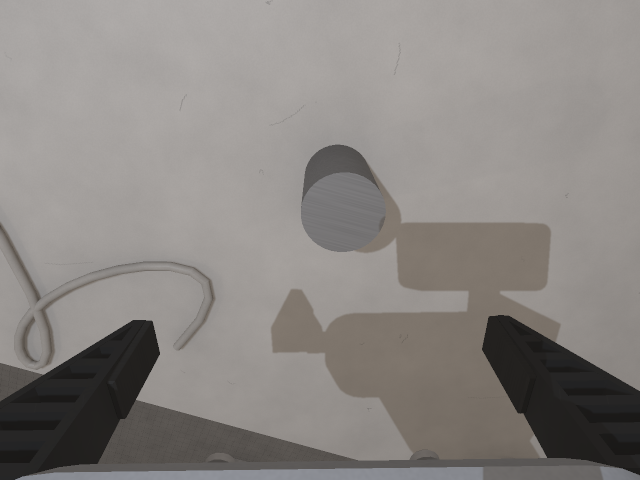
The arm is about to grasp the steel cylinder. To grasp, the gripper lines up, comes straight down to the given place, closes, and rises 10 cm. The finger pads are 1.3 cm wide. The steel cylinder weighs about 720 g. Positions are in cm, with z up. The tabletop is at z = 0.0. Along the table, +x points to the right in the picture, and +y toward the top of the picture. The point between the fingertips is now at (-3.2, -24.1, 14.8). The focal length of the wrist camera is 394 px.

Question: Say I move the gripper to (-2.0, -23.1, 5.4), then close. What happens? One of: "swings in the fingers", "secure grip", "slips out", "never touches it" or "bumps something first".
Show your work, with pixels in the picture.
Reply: Open fingertips: (242, 206) and (441, 204)
Their height above the table: 5.4 cm
Way in: clear.
The fingers overlap it by 1.2 cm from their tips.
Width at the pads: 4.2 cm
Once gripped, the pads press on it head-on.
Weight: about 720 g
Center of mass: (339, 193), 0.1 cm horizontally from the middle of where it's gripped
The pads can hold that.
Answer: secure grip

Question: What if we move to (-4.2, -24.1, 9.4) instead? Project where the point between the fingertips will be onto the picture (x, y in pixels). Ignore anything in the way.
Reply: (295, 257)
